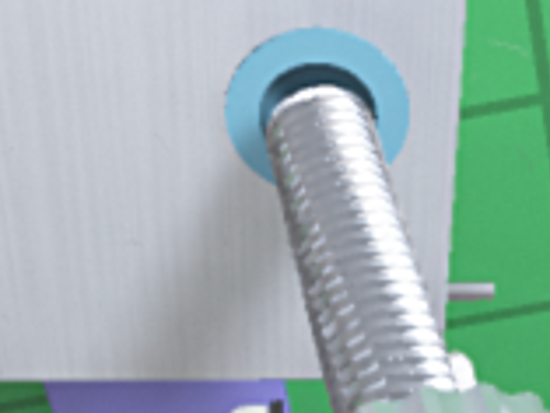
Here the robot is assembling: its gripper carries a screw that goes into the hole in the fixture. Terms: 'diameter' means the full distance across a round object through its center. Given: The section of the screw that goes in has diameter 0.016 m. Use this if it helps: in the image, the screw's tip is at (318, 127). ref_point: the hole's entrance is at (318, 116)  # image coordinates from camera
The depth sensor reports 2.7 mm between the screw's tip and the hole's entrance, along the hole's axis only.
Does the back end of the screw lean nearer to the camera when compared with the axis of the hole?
no

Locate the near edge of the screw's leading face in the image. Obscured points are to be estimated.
(320, 88)

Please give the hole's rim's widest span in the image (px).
119 px

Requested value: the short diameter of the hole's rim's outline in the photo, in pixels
104 px

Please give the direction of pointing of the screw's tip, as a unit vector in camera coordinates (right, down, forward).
[-0.26, -0.73, 0.63]

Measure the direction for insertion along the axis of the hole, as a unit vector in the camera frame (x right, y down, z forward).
[-0.09, -0.58, 0.81]

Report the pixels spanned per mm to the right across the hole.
6.9

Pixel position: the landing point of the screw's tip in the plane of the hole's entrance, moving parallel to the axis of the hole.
(318, 118)
